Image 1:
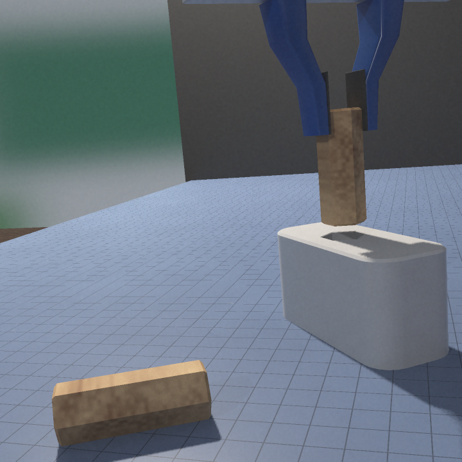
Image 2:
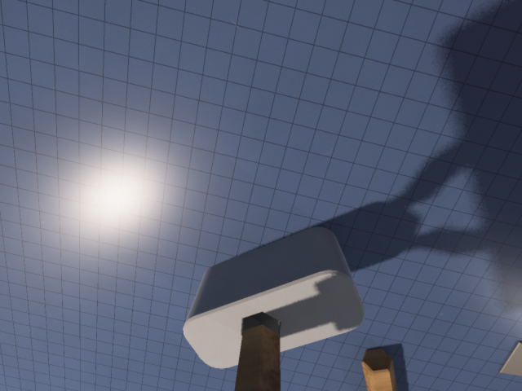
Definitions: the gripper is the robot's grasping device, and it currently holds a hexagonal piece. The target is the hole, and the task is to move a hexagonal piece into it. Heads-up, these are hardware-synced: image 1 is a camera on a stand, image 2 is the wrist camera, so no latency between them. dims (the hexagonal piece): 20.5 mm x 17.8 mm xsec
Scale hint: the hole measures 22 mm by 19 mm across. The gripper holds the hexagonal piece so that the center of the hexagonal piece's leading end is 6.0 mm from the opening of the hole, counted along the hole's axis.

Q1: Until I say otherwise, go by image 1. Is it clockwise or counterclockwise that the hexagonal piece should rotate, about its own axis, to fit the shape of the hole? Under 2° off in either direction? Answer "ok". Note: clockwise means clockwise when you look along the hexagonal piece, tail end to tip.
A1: ok
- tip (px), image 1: (343, 222)
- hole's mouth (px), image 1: (344, 235)
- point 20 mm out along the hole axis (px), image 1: (342, 192)
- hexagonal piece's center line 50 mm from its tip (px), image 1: (338, 112)
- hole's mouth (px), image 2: (260, 328)
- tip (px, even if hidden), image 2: (260, 338)
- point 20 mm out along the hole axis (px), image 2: (258, 364)
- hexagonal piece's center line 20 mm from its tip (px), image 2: (258, 378)
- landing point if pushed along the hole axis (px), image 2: (261, 329)
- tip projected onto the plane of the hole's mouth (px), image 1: (344, 235)
